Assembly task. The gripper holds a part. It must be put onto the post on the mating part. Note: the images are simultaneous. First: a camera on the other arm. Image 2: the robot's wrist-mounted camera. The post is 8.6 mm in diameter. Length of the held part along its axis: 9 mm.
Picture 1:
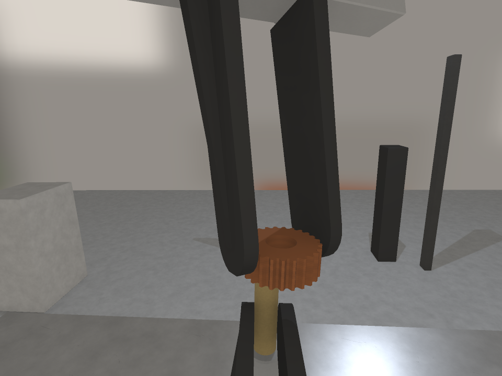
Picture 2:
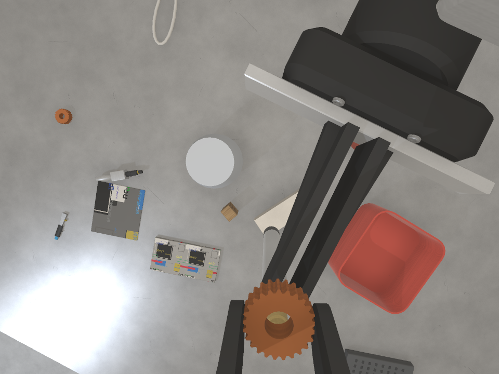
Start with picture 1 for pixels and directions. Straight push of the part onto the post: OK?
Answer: Not yet. Move the part 4 mm left and 7 mm farther from the camera. Then slide it straight on.
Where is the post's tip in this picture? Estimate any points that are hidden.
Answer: (267, 266)
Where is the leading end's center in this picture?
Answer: (279, 268)
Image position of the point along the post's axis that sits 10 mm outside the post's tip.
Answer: (268, 240)
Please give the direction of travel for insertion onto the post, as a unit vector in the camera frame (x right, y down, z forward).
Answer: [-0.01, 0.97, 0.25]
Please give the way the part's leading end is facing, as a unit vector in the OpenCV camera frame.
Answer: [-0.01, 0.97, 0.25]
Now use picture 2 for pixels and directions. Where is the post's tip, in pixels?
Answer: (277, 326)
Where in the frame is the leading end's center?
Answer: (277, 311)
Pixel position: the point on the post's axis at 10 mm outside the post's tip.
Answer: (278, 342)
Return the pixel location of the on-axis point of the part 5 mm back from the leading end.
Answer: (278, 318)
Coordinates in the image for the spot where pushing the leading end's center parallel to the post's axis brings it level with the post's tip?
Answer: (277, 306)
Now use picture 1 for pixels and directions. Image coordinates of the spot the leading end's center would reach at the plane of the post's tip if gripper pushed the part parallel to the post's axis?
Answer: (279, 278)
